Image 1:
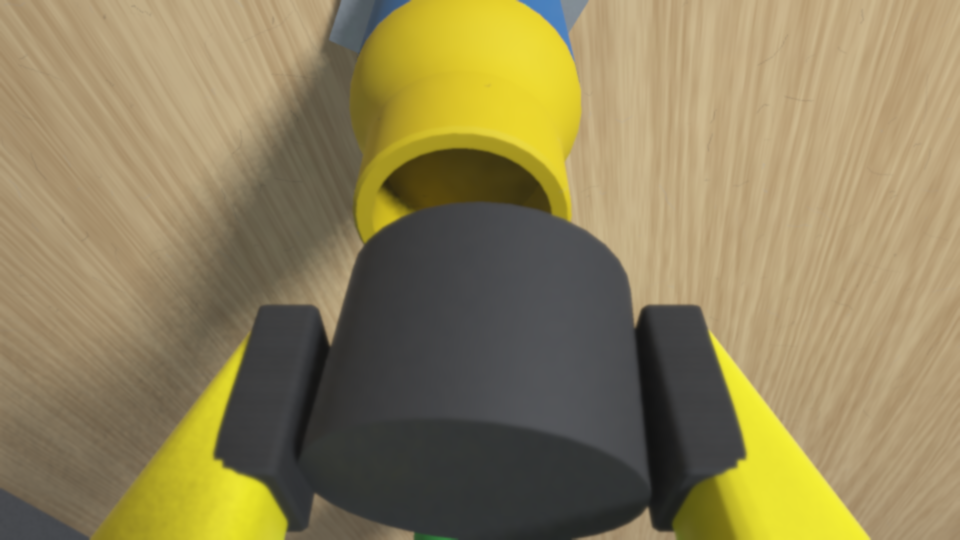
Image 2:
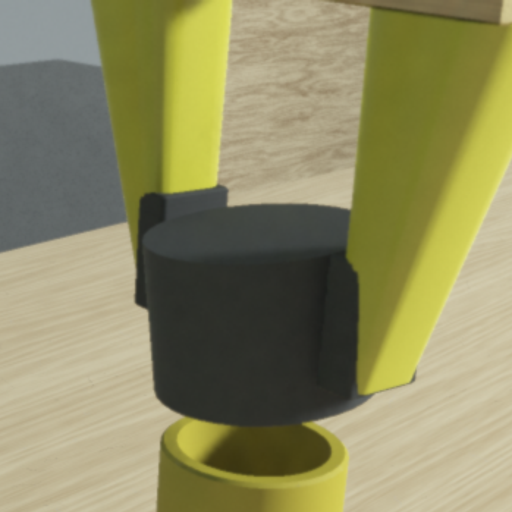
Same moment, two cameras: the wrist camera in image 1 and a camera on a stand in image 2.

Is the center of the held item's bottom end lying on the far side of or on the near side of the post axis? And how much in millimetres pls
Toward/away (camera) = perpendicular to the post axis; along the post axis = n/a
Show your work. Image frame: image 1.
Image 1: leading end at (489, 299), post at (462, 223)
Image 2: leading end at (265, 383), post at (254, 443)
Let g be the gap along the axis, d the offset away from image 1's camera, and s the offset to the right in image 1
s ≈ 4.5 mm
In image 1 it looks 11.7 mm out along the axis: 0.66 g + 0.75 d - 0.03 s = 11.7
In image 2 it looks 11.6 mm out along the axis: 0.91 g - 0.28 d - 0.29 s = 11.6
Solving: g = 15.0 mm, d = 2.6 mm
So: Far side, 2.6 mm
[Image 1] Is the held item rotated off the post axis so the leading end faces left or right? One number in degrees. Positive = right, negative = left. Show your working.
Leading end at (489, 299)
20 mm back along its center line: (478, 419)
If it were straight, that would be at (491, 413)
The difference has a component of 12.3 px left
At about 7.52 px/mm, that's 12.3 / 7.52 = 1.6 mm
Its back end leans asin(1.6 / 20) = 5° that way, so its leading end points right
So: 5
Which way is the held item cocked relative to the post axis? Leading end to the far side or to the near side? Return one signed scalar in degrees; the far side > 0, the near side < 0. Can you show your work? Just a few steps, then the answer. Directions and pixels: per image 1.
If it were straight, the held item would be seen about 49° from end-on
It's seen about 54° from end-on
Its back end leans 54 - 49 = 5° to the far side, so its leading end points to the near side
So: -5
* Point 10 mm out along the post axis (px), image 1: (461, 265)
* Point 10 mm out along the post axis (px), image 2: (258, 396)
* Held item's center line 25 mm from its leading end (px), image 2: (260, 256)
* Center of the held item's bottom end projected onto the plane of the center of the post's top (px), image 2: (259, 454)
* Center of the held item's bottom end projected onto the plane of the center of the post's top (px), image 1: (488, 235)
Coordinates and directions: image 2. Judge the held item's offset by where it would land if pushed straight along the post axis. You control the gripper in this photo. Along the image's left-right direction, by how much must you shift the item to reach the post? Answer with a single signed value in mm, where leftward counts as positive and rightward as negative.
+1.3 mm
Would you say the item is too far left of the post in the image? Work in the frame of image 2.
No
